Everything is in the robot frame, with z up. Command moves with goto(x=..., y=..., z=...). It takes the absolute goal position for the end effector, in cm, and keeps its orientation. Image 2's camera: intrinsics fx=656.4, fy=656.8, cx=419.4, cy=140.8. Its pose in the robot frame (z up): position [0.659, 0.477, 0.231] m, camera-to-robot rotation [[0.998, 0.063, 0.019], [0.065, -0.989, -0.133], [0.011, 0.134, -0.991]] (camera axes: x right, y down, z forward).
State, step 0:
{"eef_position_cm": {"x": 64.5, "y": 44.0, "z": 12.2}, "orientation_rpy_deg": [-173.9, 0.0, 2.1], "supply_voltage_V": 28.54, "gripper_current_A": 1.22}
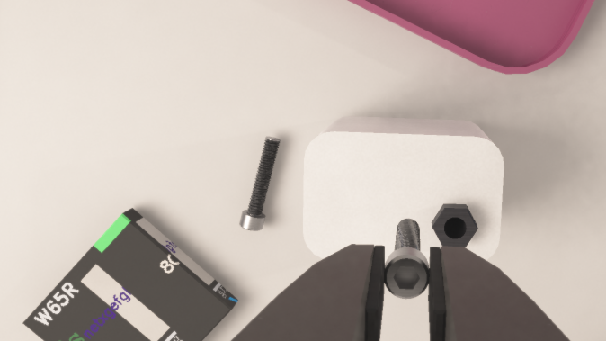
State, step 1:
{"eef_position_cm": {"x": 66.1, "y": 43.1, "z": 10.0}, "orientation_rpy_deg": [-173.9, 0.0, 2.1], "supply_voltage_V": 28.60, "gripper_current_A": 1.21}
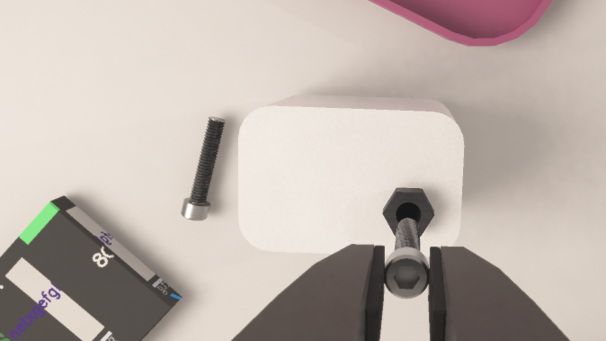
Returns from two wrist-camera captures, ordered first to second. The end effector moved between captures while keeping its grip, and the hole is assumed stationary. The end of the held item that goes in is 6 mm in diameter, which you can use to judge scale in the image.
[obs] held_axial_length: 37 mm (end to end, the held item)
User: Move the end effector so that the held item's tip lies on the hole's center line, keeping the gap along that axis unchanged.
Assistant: goto(x=66.1, y=43.1, z=10.0)
